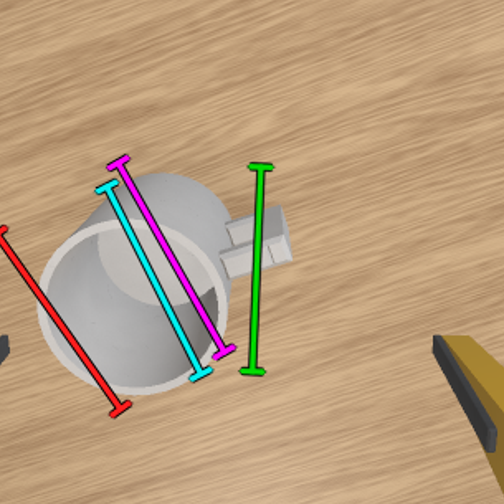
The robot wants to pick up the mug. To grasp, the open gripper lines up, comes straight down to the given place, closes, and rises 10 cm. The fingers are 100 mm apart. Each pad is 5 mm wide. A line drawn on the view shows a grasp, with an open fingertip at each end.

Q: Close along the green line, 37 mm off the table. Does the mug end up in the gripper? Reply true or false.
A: true
